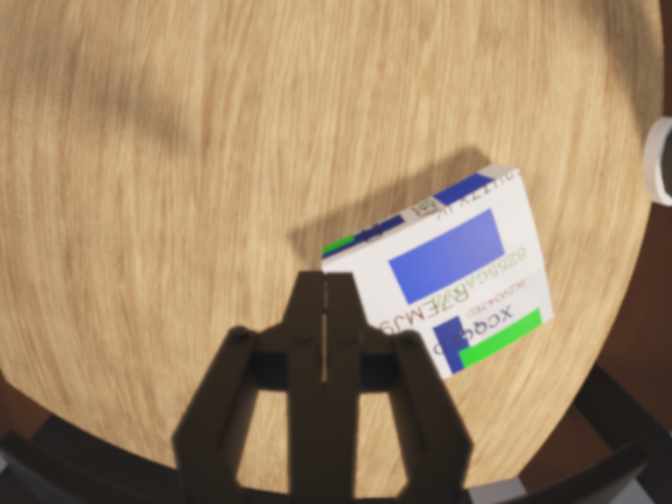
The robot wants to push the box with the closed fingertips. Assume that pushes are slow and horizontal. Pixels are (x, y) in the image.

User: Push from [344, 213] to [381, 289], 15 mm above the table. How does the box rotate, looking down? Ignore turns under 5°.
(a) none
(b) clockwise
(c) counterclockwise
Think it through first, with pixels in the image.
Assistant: In the image, it goes mostly down.
The center of mass is at [450, 290].
The push's line passes left of the center of mass.
Pushing down, left of the center of mass, turns it counterclockwise.
Answer: c
